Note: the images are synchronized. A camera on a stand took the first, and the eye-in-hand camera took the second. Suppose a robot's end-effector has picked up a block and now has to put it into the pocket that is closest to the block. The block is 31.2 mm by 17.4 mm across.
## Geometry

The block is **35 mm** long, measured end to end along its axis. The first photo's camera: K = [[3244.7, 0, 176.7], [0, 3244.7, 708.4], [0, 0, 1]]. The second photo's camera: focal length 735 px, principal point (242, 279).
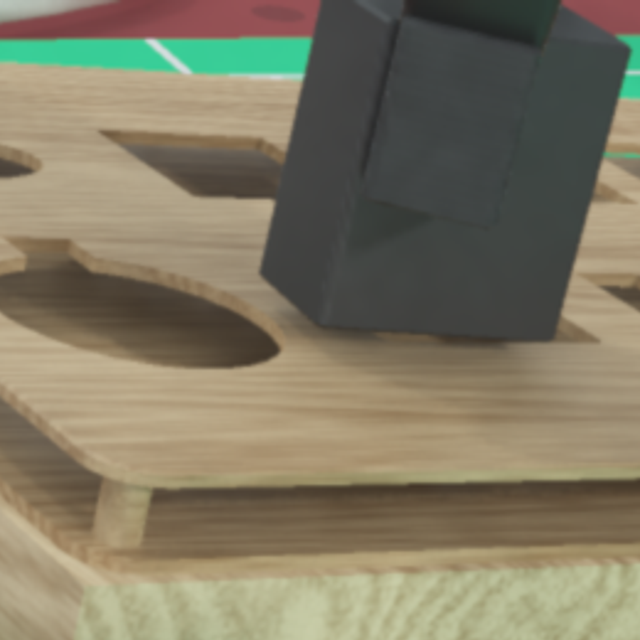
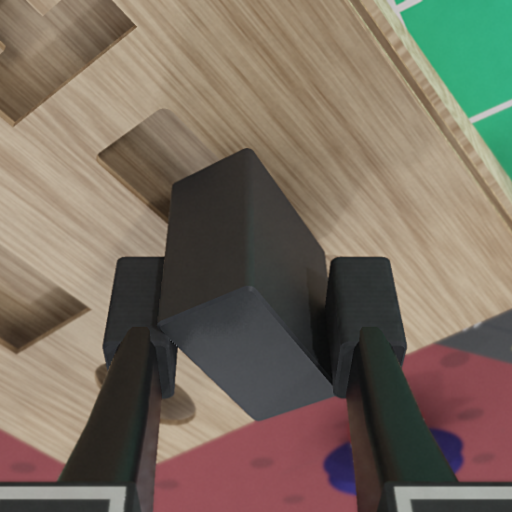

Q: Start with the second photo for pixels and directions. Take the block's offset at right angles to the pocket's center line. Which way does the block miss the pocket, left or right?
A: right
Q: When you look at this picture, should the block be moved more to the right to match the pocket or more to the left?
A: left
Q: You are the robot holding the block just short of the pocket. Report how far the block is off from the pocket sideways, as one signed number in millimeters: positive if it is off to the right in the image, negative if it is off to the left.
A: +12.8 mm
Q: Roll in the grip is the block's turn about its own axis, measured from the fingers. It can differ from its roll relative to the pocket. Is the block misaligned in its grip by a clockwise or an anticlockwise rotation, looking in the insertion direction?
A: Anticlockwise
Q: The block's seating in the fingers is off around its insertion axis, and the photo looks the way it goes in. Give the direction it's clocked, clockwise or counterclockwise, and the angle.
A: counterclockwise, 30.8°
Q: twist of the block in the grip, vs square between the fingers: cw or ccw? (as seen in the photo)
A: ccw
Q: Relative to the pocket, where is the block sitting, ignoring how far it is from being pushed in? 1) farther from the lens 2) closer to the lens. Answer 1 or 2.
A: 1
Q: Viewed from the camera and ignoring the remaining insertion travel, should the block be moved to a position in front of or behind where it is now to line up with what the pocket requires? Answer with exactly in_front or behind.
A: in_front
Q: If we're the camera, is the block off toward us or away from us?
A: away from us
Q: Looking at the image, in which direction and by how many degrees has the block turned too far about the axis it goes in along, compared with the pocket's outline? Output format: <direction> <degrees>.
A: clockwise 7.4
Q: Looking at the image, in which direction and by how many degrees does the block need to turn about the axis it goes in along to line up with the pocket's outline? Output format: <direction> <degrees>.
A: counterclockwise 7.4
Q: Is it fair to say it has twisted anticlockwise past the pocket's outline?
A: No
